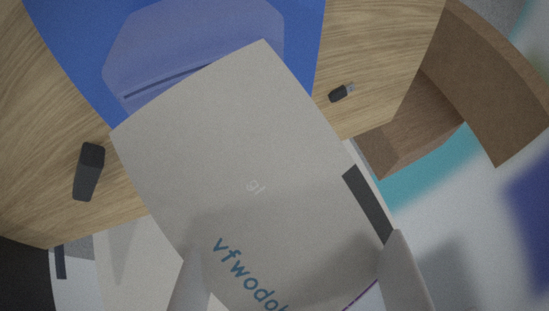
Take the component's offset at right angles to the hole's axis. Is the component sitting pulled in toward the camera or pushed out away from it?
Pulled in toward the camera, 8.4 mm.
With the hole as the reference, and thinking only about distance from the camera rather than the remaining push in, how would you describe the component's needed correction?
Further from the camera
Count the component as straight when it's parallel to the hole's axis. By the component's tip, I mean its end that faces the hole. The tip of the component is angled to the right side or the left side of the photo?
It is angled to the left side.
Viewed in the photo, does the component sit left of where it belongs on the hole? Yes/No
Yes
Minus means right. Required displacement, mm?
-1.6 mm
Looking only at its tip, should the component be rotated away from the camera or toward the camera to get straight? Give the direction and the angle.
Away from the camera, 21°
